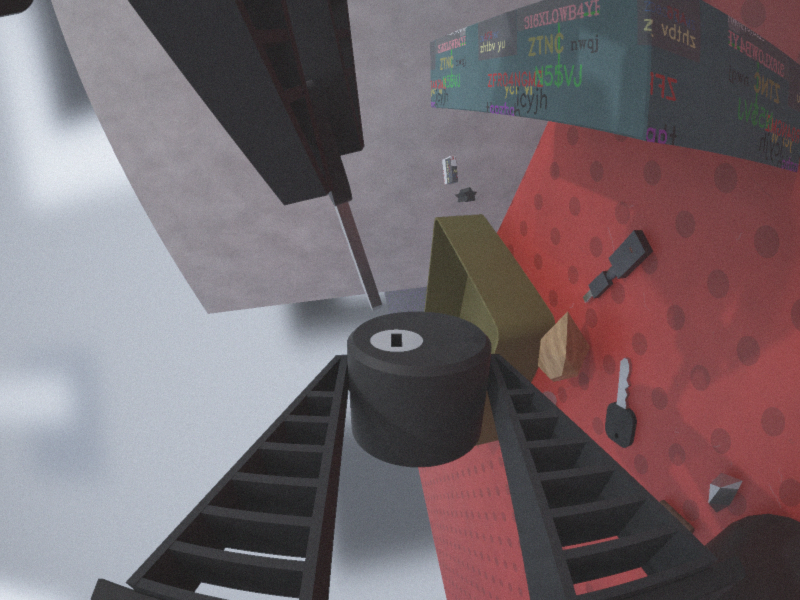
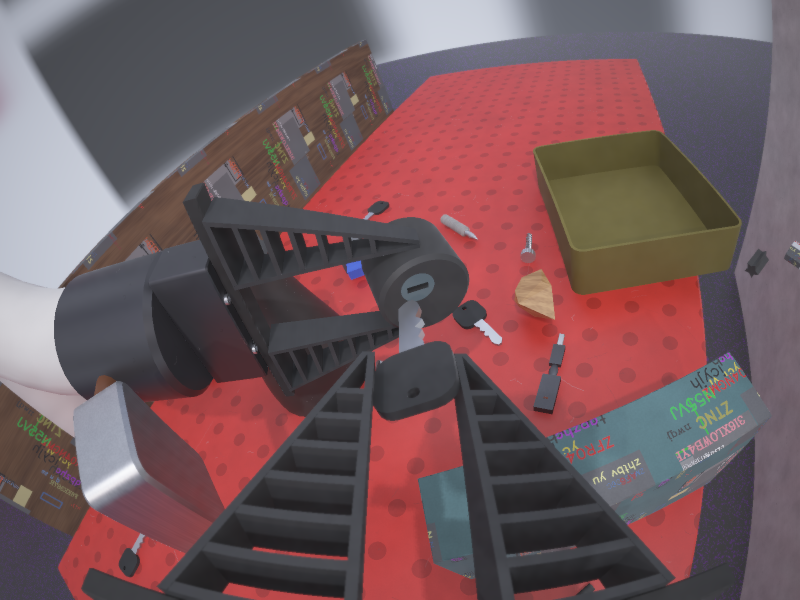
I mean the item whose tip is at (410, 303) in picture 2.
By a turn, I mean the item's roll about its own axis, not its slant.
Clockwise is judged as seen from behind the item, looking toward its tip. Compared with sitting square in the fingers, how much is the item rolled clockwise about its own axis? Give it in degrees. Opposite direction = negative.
-26
